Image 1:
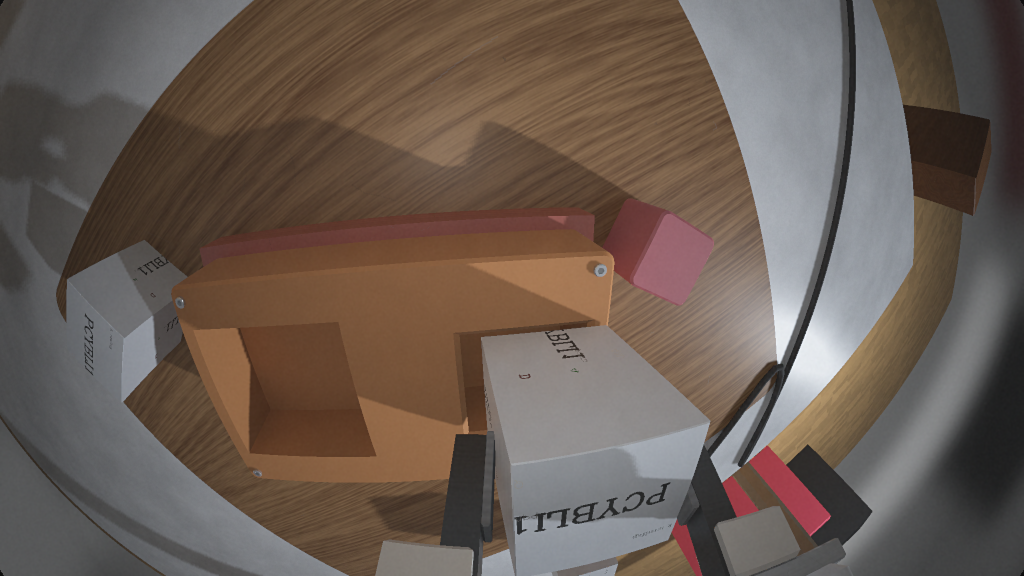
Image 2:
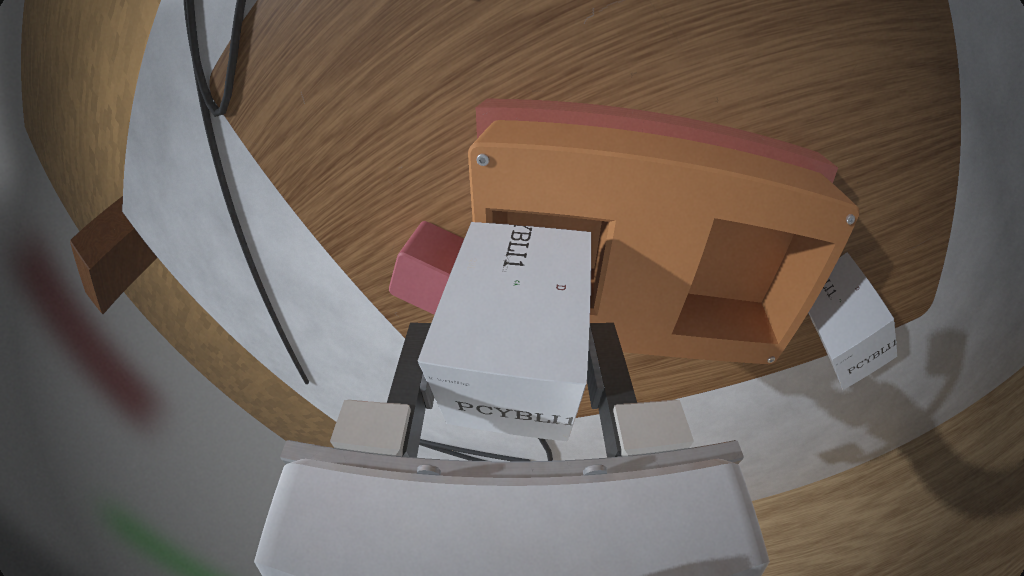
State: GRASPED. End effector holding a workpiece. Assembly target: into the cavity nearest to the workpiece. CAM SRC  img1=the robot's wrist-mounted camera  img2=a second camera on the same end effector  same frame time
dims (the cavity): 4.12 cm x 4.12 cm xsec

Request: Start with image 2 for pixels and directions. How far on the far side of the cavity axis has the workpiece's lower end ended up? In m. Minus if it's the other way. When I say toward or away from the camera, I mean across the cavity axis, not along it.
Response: 0.001
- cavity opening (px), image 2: [546, 266]
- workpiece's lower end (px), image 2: [529, 269]
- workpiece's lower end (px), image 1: [545, 386]
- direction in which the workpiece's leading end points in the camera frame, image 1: [-0.16, -0.26, 0.95]
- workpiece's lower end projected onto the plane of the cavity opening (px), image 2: [531, 265]
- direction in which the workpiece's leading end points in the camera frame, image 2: [0.16, -0.73, 0.67]
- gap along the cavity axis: 0.003 m
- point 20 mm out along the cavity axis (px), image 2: [540, 301]
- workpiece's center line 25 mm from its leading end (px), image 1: [567, 431]
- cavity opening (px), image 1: [526, 385]
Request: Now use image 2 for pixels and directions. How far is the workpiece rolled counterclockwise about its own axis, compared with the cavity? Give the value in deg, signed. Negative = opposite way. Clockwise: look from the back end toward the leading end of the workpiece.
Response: 0.0
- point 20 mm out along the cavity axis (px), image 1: [540, 425]
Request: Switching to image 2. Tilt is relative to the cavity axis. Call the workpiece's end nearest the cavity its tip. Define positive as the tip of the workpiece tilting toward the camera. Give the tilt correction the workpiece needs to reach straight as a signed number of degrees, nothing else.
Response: -6.4
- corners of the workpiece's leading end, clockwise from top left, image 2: [471, 221], [591, 231], [578, 309], [481, 299]
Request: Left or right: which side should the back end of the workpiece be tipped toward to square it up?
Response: Left
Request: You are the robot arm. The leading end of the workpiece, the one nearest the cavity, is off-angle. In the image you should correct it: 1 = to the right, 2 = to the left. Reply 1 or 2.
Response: 1
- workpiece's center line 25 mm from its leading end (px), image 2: [519, 322]
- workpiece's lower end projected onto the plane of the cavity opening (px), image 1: [543, 382]
